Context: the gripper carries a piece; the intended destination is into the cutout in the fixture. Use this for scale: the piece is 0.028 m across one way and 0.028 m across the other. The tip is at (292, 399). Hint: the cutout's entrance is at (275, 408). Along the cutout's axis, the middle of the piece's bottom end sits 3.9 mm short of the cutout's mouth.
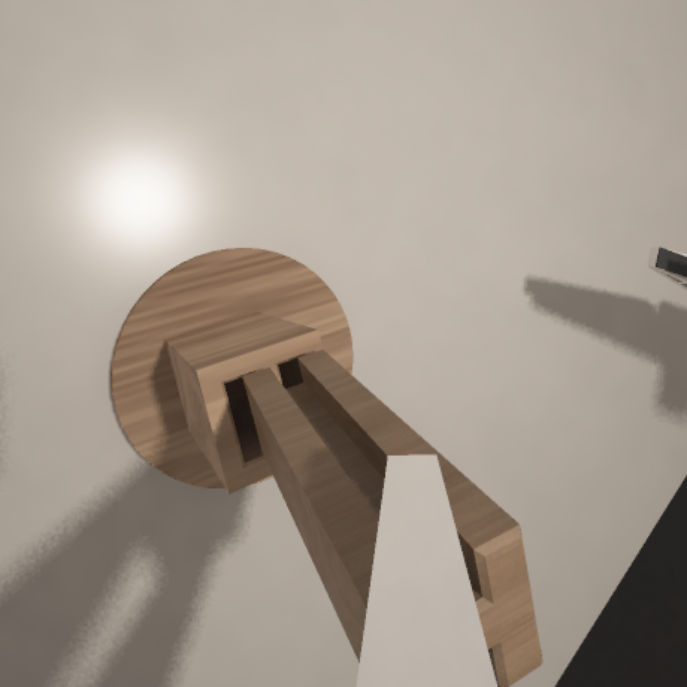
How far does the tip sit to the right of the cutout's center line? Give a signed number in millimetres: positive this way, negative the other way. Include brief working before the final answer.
Tip at (292, 399), cutout at (275, 408)
Gap along the axis ≈ 3.9 mm
Pushed straight in, it lands at (288, 396)
Its miss has a component of 13.2 px right
Scale that way ≈ 2.82 px/mm
Offset = 13.2 / 2.82 = 4.7 mm
Answer: 4.7
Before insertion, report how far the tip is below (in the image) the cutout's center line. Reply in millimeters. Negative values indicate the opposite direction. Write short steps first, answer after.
Tip at (292, 399), cutout at (275, 408)
Gap along the axis ≈ 3.9 mm
Pushed straight in, it lands at (288, 396)
Its miss has a component of 10.3 px toward the top of the picture
Scale that way ≈ 2.89 px/mm
Offset = 10.3 / 2.89 = 3.6 mm
Answer: -3.6
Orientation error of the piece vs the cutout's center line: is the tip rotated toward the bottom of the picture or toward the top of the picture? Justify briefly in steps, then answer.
Tip at (292, 399)
50 mm back along its center line: (338, 464)
If it were straight, that would be at (353, 440)
The difference has a component of 21.8 px toward the bottom of the picture
At about 3.8 px/mm, that's 21.8 / 3.8 = 5.7 mm
Its tail end leans asin(5.7 / 50) = 7° that way, so its tip points toward the top of the picture
Answer: up
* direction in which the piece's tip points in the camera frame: [-0.41, -0.11, 0.91]
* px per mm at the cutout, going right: 2.9
